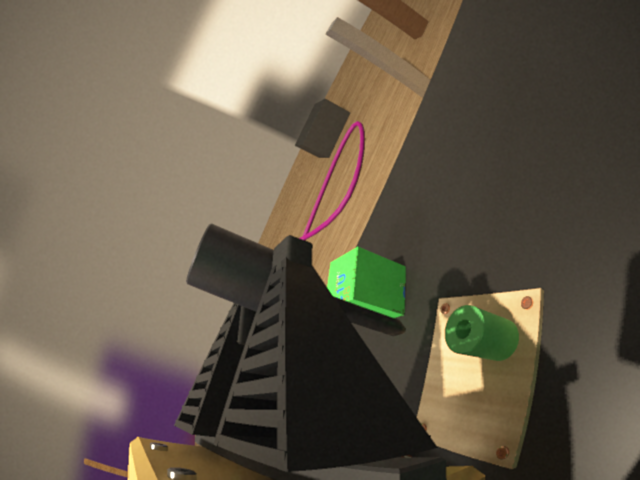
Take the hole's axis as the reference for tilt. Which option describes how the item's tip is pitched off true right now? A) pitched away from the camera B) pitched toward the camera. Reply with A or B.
B
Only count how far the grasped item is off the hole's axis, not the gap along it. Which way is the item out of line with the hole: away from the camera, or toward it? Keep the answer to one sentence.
It is out of line away from the camera.
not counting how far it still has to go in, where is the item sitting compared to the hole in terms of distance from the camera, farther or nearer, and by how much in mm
farther, 12 mm
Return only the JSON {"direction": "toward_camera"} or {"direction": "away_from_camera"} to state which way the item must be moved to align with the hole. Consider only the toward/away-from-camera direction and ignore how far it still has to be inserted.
{"direction": "toward_camera"}
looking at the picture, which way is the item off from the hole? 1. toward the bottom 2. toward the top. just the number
1
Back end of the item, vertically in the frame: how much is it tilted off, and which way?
3°, up
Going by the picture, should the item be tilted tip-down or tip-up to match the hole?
tip-up
